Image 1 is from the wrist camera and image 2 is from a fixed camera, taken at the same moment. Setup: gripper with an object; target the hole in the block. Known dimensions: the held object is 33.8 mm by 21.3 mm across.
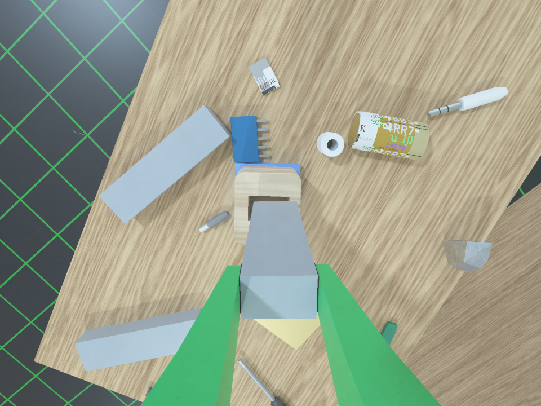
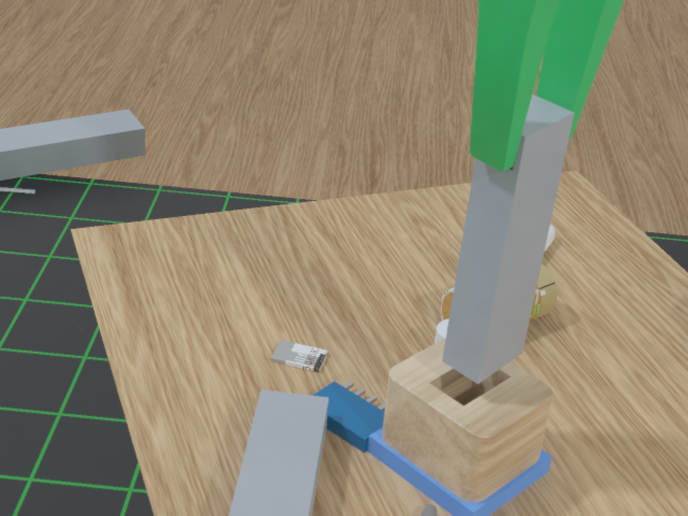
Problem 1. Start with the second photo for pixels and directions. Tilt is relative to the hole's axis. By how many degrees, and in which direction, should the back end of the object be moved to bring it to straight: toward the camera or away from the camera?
2°, away from the camera
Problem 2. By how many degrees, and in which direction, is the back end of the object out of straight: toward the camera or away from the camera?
2°, toward the camera
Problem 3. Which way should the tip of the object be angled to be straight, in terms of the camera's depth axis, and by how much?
Toward the camera, 2°
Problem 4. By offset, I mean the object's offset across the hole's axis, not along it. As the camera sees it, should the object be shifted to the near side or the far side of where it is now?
the near side
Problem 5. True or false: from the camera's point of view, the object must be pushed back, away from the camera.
False
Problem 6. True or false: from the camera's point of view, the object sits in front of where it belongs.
False
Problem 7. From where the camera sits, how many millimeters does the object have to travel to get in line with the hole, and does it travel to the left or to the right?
3.8 mm, to the left
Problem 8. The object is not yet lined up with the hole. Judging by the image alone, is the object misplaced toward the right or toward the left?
Toward the right
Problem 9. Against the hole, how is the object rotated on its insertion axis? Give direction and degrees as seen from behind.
Anticlockwise 2°
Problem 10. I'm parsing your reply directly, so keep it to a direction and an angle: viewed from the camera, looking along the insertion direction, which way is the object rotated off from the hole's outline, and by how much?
counterclockwise 2°
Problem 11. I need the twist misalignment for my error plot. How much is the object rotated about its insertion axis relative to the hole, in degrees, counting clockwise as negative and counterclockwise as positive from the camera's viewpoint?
2°
